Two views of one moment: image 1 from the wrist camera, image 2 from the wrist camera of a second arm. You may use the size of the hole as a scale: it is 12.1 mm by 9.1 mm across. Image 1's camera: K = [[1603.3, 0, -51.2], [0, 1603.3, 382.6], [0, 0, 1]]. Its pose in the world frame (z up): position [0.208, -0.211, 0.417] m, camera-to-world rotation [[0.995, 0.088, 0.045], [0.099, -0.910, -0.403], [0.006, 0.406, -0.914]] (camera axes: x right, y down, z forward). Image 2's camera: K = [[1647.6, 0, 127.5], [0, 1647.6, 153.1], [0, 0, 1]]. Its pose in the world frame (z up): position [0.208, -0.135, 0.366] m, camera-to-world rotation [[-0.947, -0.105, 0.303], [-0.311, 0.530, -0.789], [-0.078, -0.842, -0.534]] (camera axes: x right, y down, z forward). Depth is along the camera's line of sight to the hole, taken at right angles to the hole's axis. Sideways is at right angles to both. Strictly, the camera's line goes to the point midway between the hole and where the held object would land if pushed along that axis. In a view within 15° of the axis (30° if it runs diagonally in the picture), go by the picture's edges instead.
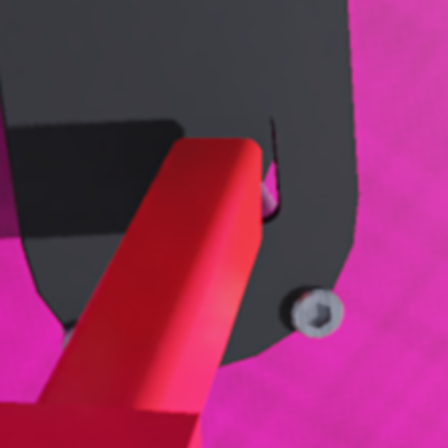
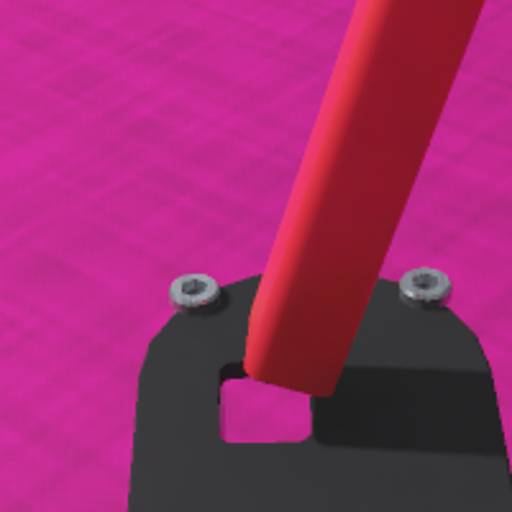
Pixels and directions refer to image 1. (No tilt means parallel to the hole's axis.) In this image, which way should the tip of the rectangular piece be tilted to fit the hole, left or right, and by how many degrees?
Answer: Left, 16.3 degrees
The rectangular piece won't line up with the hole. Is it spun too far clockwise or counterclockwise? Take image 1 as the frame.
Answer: It's spun 4.5° too far clockwise.
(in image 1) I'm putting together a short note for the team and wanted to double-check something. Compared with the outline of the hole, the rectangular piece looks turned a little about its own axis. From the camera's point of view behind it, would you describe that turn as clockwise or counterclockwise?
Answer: Clockwise
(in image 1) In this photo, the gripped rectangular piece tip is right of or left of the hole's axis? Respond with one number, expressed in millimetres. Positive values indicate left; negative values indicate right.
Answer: 2.5
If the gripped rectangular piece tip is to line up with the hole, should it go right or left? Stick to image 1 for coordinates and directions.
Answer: right
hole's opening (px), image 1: (233, 172)
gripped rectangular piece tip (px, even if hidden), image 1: (216, 193)
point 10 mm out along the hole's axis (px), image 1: (250, 202)
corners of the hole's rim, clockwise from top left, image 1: (184, 122), (273, 108), (282, 221), (195, 234)
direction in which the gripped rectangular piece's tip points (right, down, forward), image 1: [0.29, -0.44, 0.85]
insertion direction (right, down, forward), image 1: [-0.01, -0.41, 0.91]
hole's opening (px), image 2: (264, 400)
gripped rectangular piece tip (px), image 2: (289, 354)
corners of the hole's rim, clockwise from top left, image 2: (219, 362), (308, 360), (312, 441), (217, 443)
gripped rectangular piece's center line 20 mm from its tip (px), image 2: (350, 188)
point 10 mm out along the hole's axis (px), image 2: (260, 321)
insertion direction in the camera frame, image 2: [0.08, 0.84, 0.53]
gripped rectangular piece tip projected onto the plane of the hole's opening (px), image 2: (291, 400)
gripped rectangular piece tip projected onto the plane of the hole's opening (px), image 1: (207, 176)
